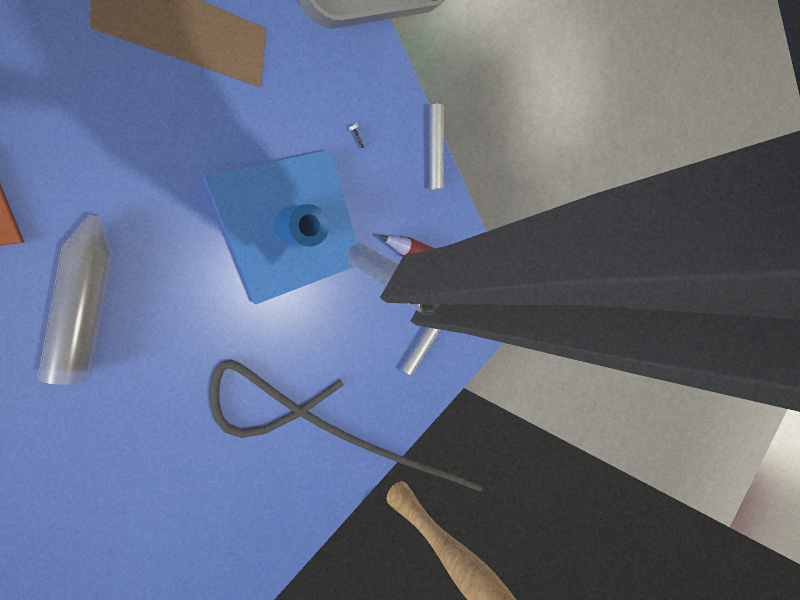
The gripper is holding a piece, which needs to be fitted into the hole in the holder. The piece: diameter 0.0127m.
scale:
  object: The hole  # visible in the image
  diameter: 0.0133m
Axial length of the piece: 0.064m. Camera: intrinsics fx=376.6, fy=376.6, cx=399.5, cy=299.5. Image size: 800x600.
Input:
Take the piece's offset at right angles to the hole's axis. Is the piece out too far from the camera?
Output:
Yes
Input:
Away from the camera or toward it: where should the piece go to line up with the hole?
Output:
Toward it
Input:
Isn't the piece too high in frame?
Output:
No
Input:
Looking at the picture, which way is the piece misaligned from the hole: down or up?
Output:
Down
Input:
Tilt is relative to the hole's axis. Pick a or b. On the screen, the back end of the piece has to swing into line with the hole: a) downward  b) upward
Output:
b
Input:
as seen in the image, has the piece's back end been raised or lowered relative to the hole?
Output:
it's been lowered.
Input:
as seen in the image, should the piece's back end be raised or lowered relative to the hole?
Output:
it should be raised.
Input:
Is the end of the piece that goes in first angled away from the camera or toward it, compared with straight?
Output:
toward
